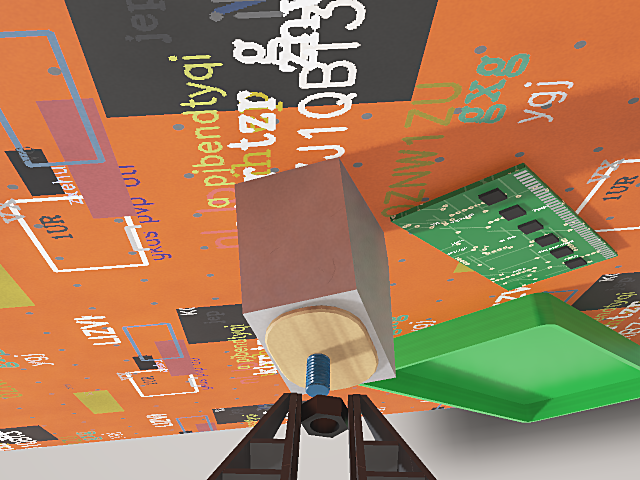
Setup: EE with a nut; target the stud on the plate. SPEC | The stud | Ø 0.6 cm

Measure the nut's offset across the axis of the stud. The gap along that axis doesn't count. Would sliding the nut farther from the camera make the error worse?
No

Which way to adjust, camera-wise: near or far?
Far.

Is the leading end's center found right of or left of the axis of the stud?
right

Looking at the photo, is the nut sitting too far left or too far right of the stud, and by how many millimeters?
Too far right, 1.9 mm
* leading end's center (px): [325, 406]
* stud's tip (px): [317, 391]
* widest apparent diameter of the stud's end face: 24 px
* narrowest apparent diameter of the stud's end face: 14 px
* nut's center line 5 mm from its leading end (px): [324, 425]
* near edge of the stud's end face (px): [317, 384]
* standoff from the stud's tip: 6.4 mm
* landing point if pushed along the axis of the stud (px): [325, 383]
